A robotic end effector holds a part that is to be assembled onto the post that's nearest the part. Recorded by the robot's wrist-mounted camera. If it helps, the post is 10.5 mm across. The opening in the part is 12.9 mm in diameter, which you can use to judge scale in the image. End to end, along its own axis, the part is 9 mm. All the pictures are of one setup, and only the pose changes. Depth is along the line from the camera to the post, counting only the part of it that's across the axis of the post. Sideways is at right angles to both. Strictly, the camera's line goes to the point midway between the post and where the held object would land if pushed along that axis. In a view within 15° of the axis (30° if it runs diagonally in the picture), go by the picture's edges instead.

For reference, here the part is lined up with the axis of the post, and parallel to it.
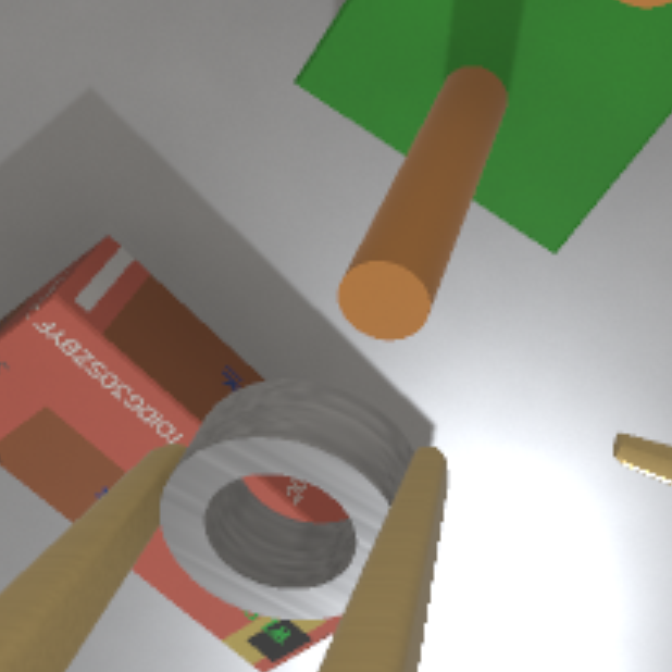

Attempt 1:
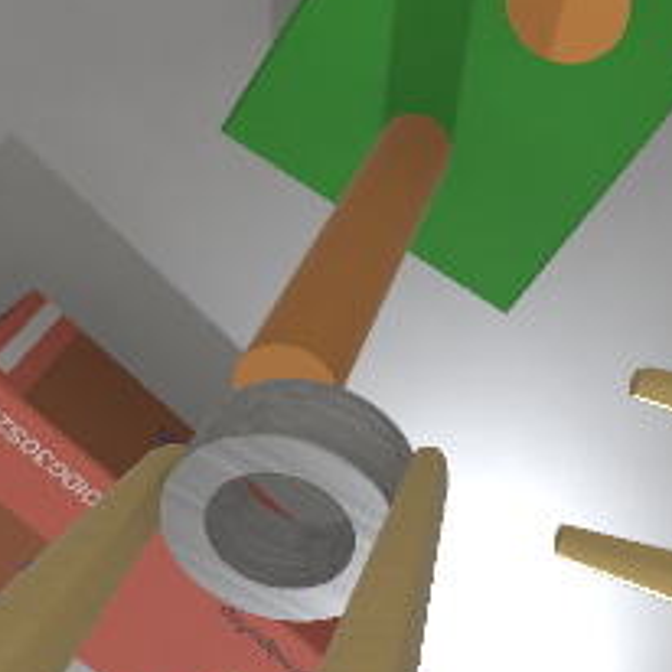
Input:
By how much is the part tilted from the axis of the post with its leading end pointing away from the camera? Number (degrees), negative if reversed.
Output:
0

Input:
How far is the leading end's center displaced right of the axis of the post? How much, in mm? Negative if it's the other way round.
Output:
5.5

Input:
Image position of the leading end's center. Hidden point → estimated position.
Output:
(309, 469)

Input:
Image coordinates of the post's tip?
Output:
(285, 388)

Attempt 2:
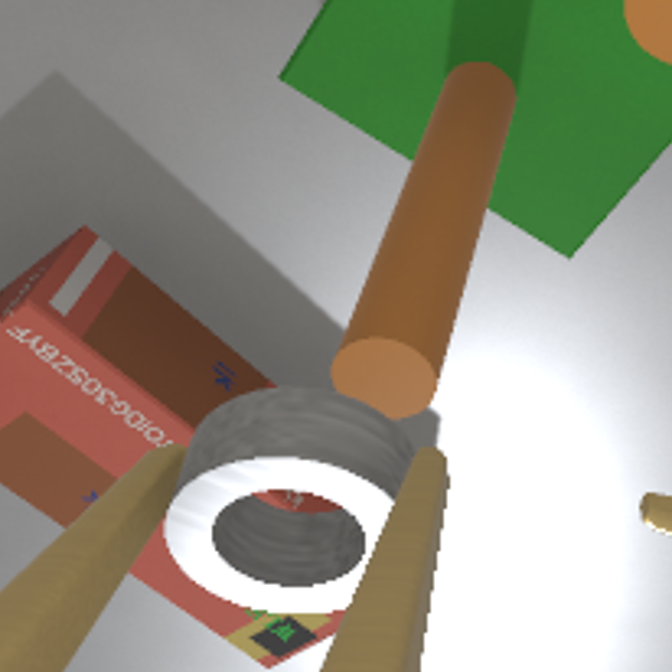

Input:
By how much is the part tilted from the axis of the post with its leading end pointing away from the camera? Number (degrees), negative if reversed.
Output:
-1

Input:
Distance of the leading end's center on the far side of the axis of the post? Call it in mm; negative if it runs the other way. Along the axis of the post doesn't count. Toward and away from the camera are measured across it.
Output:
2.1

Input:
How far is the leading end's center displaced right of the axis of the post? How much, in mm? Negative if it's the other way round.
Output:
-4.1

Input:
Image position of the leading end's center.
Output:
(306, 466)

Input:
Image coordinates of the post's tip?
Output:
(384, 379)
